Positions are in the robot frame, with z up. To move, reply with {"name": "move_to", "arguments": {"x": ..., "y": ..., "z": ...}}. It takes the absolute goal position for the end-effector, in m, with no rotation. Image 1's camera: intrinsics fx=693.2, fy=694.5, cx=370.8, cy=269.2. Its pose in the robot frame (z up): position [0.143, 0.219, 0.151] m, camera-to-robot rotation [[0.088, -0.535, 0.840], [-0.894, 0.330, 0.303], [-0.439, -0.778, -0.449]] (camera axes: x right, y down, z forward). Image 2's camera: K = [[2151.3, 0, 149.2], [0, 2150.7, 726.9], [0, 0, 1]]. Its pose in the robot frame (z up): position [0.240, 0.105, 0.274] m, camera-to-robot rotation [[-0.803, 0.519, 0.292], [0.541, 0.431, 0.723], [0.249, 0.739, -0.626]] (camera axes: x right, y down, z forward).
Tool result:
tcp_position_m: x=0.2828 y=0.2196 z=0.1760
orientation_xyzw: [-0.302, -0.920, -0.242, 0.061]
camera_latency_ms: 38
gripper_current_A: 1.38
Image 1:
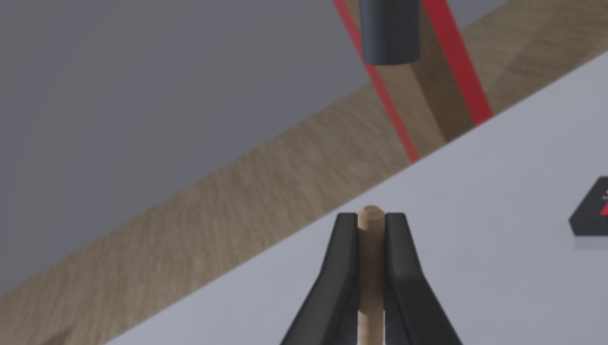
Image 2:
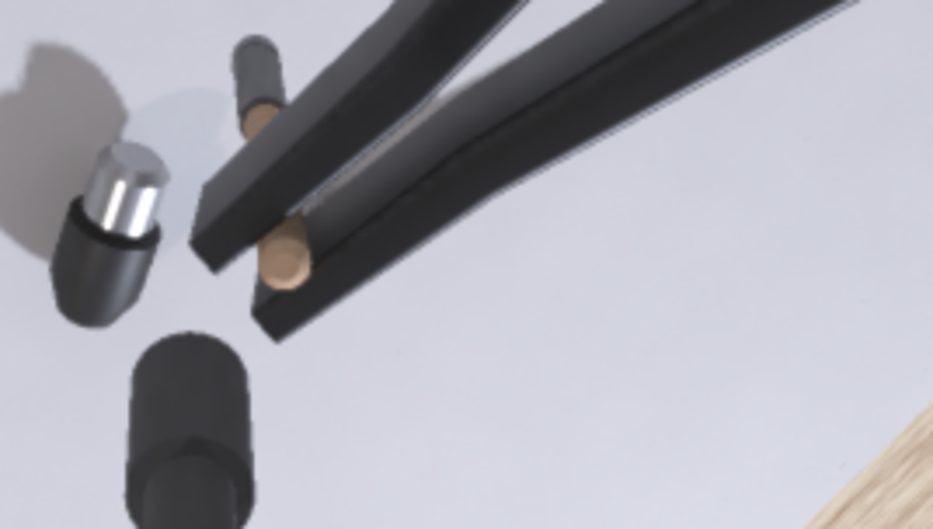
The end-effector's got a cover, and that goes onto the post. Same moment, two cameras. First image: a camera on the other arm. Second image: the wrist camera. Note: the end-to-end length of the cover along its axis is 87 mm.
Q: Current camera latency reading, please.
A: 38 ms
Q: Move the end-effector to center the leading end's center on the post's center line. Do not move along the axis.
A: {"name": "move_to", "arguments": {"x": 0.2724, "y": 0.2224, "z": 0.1774}}
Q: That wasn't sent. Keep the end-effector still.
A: {"name": "move_to", "arguments": {"x": 0.2828, "y": 0.2196, "z": 0.1760}}
